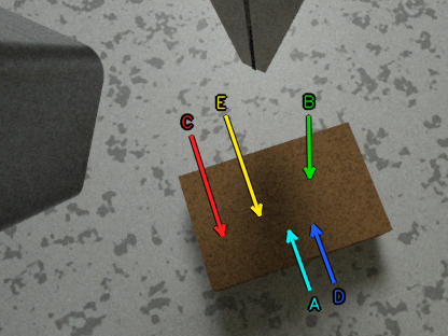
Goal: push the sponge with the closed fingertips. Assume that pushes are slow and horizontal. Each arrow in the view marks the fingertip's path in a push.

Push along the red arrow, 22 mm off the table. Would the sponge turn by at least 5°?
Yes

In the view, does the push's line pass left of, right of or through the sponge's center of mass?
Left of it

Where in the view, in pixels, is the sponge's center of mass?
(282, 208)
